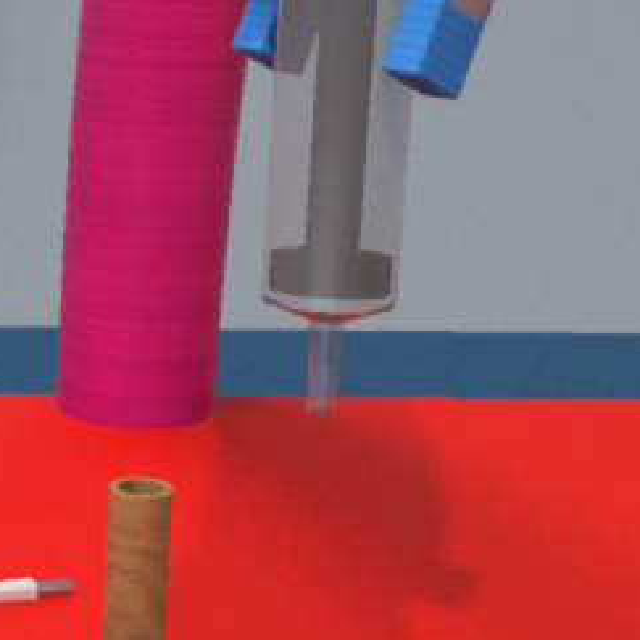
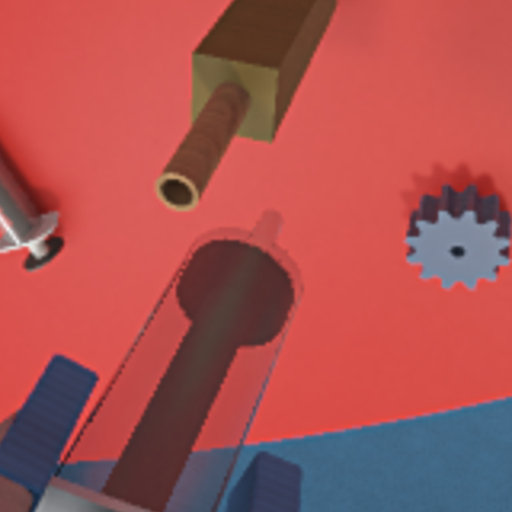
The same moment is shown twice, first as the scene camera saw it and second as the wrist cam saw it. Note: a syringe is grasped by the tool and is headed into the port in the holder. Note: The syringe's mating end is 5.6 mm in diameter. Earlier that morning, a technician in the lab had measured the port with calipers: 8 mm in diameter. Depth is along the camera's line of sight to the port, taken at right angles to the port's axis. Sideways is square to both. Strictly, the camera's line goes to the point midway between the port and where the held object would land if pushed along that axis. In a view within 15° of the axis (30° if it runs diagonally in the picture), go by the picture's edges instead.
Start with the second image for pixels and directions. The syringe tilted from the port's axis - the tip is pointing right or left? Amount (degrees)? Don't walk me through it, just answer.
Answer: right, 3°
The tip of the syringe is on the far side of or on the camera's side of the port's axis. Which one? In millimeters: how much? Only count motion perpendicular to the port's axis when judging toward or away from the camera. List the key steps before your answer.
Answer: The second image: tip at (273, 218), port at (176, 192)
The first image: tip at (320, 411), port at (141, 487)
Let g be the gap along the axis, d the offset away from the second image's camera, and s the offset to the right in the second image
s ≈ 20.7 mm
In the second image it looks -5.3 mm out along the axis: 0.7 g + 0.71 d - 0.06 s = -5.3
In the first image it looks 14.3 mm out along the axis: 0.95 g - 0.22 d - 0.23 s = 14.3
Solving: g = 15.3 mm, d = -20.8 mm
Answer: camera's side, 20.8 mm
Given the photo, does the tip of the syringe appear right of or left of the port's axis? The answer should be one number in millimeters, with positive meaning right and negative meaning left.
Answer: 20.7
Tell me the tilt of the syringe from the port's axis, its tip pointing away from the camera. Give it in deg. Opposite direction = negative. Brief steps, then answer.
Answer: Tip at (273, 218)
50 mm back along its center line: (179, 407)
If it were straight, that would be at (188, 420)
The difference has a component of 7.2 px towards the camera
At about 3.38 px/mm, that's 7.2 / 3.38 = 2.1 mm
Its rear end leans asin(2.1 / 50) = 2° that way, so its tip points away from the camera
Answer: 2
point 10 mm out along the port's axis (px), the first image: (143, 431)
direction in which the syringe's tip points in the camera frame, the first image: [-0.04, 0.98, 0.19]
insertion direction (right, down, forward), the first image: [-0.03, 0.97, 0.25]
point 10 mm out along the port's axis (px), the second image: (160, 219)
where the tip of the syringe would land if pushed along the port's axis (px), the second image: (291, 173)
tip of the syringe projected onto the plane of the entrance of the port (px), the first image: (313, 498)
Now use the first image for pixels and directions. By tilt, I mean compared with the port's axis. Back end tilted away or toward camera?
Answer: away
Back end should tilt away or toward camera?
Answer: toward
